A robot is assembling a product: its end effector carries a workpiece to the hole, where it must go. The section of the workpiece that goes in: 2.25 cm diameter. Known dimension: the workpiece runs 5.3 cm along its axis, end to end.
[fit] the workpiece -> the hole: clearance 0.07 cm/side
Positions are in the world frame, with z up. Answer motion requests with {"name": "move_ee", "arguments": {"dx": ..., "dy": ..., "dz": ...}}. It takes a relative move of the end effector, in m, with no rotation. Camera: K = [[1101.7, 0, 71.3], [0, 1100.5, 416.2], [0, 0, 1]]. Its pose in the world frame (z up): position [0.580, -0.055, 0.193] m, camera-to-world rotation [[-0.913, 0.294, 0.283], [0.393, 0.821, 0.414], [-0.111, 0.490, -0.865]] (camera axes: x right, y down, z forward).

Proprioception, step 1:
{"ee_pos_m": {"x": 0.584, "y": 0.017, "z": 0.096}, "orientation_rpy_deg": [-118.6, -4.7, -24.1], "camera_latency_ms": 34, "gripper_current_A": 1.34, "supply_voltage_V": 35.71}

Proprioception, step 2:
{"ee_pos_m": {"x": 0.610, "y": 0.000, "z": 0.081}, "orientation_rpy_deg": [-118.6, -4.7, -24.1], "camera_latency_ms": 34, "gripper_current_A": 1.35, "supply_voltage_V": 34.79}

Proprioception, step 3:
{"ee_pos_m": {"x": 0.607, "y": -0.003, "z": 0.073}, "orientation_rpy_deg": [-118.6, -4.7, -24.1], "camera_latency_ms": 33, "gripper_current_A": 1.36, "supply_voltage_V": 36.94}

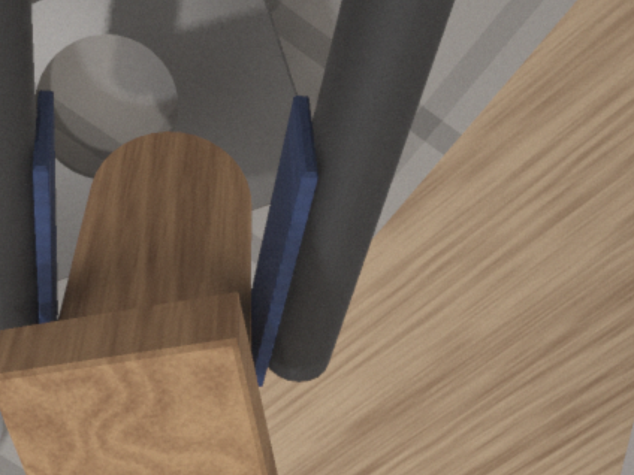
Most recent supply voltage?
36.94 V

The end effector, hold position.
{"name": "move_ee", "arguments": {"dx": 0.000, "dy": 0.000, "dz": 0.000}}

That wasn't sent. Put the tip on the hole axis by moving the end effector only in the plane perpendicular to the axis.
{"name": "move_ee", "arguments": {"dx": 0.009, "dy": -0.009, "dz": 0.000}}
